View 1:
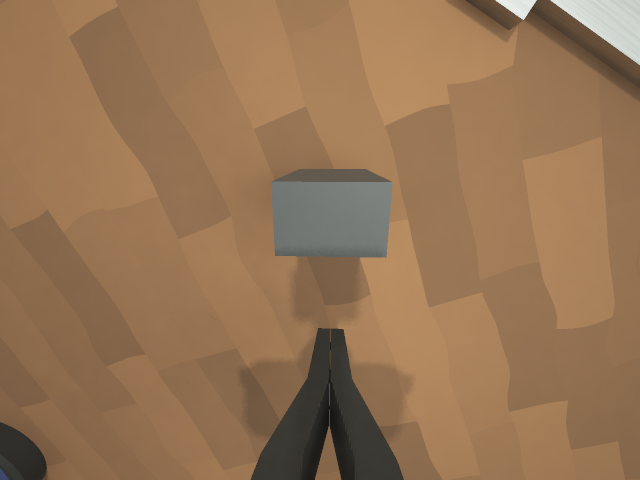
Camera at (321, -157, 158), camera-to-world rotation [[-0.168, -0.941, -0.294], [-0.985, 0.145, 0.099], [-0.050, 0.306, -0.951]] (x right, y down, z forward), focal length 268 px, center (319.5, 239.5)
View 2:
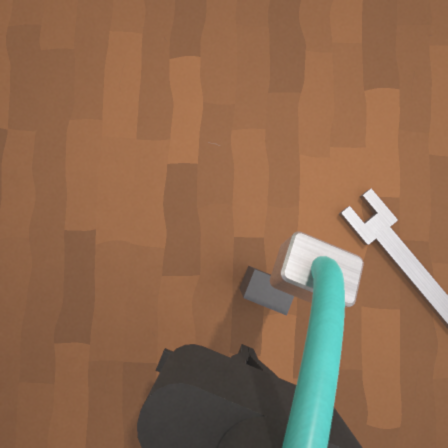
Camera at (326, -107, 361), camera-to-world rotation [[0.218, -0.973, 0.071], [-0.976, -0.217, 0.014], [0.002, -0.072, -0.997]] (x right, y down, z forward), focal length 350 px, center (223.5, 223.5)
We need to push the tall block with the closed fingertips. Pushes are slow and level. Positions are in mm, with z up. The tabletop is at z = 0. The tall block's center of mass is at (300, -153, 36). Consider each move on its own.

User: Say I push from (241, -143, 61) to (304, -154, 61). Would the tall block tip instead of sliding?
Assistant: Yes.

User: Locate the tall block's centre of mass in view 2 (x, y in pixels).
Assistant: (265, 287)

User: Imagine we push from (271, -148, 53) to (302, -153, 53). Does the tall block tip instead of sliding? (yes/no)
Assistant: yes
